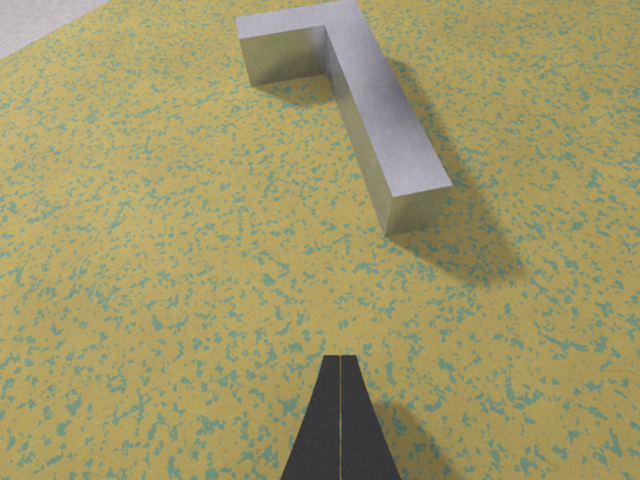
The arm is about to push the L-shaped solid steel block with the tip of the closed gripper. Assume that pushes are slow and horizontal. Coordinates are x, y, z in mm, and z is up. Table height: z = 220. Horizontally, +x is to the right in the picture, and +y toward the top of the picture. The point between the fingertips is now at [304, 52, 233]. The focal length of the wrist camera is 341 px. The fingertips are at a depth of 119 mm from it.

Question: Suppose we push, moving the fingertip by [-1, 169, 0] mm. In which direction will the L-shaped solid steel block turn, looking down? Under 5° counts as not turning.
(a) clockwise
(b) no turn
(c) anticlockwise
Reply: b

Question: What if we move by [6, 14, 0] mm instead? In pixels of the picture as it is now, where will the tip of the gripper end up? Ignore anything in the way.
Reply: [354, 322]

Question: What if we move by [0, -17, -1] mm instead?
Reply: [341, 416]

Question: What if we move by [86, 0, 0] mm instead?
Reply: [595, 358]
